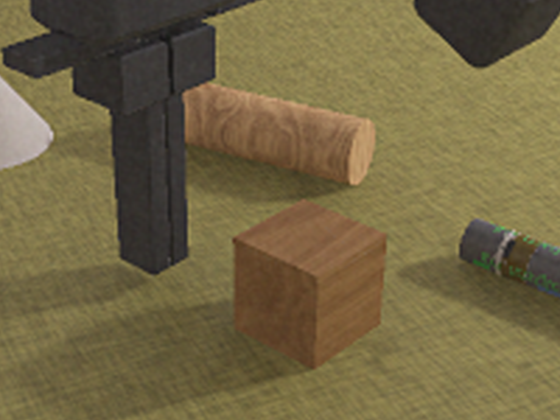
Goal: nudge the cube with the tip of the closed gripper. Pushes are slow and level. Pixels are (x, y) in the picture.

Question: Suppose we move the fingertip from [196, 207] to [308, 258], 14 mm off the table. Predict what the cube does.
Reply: It slides, and turns clockwise by about 15° (seen from above).
